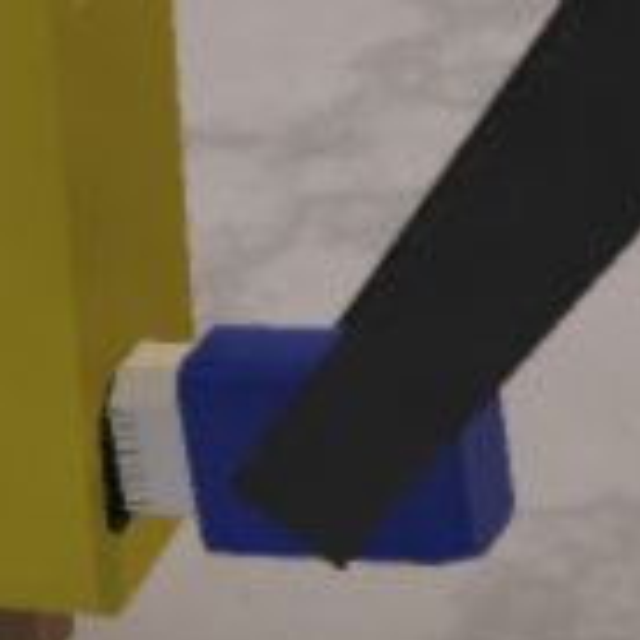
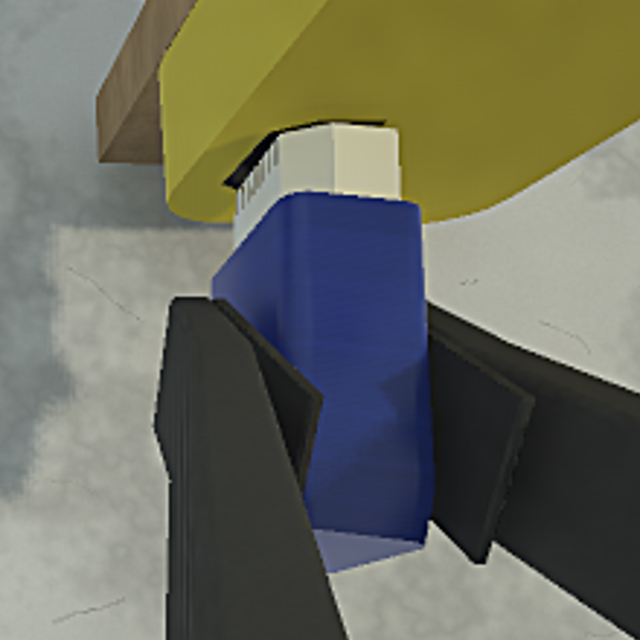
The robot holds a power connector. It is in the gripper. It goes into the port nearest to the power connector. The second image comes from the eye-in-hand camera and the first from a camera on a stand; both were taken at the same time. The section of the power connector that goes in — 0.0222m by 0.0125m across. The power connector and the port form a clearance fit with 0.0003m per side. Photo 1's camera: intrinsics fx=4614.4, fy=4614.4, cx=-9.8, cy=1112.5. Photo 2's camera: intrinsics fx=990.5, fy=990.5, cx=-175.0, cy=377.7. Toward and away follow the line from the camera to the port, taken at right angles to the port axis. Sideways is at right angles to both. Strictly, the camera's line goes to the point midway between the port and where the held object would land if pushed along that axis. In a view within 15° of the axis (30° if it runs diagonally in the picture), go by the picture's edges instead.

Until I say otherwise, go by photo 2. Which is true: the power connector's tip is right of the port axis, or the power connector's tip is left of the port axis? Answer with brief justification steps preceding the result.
Tip at [304, 169], port at [292, 160]
Gap along the axis ≈ 2.7 mm
Pushed straight in, it lands at [303, 150]
Its miss has a component of 11.4 px right
Scale that way ≈ 8.37 px/mm
Offset = 11.4 / 8.37 = 1.4 mm
=> Right
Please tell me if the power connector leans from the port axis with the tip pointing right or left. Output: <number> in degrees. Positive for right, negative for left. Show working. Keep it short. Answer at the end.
Tip at [304, 169]
30 mm back along its center line: [307, 384]
If it were straight, that would be at [326, 392]
The difference has a component of 17.7 px left
At about 9.03 px/mm, that's 17.7 / 9.03 = 2.0 mm
Its rear end leans asin(2.0 / 30) = 4° that way, so its tip points right
=> 4
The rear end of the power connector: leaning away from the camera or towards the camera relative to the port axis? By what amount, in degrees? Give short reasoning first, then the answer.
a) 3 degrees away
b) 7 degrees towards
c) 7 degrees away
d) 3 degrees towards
If it were straight, the power connector would be seen about 67° from end-on
It's seen about 60° from end-on
Its rear end leans 67 - 60 = 7° towards the camera, so its tip points away from the camera
=> b
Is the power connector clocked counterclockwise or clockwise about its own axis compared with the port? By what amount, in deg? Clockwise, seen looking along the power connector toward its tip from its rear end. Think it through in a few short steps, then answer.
Across its tip, its midline runs from [256, 164] to [353, 174]
Matched to the port, that would run from [256, 163] to [353, 175]
So it's rolled about 2° counterclockwise
=> Counterclockwise, 2 degrees
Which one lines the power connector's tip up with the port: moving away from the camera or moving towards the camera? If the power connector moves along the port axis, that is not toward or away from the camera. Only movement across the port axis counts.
Away
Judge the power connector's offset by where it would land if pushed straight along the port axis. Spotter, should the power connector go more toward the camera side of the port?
No
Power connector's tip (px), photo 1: [135, 436]
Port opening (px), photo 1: [117, 456]
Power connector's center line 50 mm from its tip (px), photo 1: [480, 450]
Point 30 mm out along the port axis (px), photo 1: [330, 471]
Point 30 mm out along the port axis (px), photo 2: [312, 376]
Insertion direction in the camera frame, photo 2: [0.02, -0.97, 0.23]
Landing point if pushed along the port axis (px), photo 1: [115, 435]
